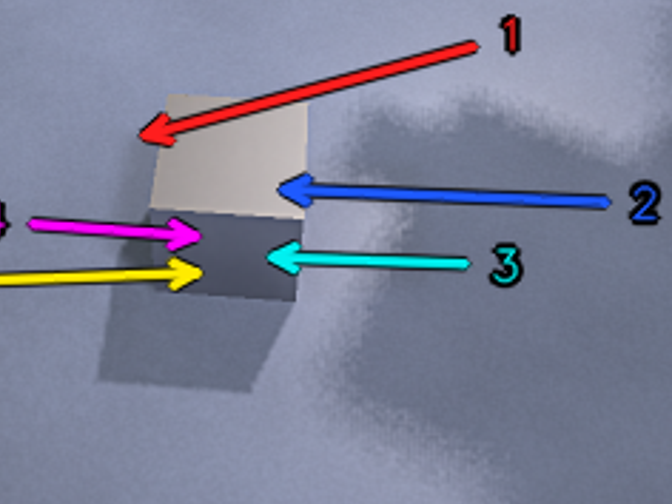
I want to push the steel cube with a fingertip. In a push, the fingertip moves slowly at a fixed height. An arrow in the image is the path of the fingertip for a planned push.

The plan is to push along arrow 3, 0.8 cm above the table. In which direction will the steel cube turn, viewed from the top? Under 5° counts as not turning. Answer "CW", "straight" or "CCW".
CW
